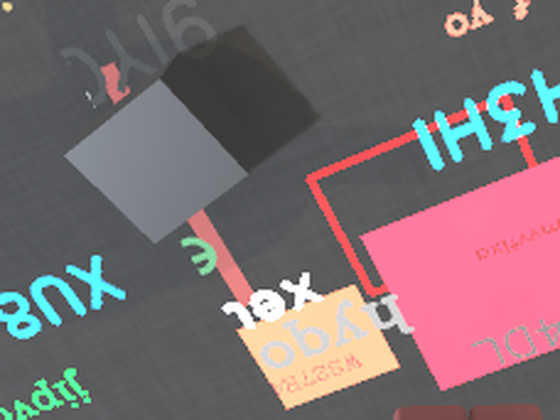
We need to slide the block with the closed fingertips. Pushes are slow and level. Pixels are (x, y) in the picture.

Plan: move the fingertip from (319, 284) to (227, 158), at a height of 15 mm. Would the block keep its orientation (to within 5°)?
No.
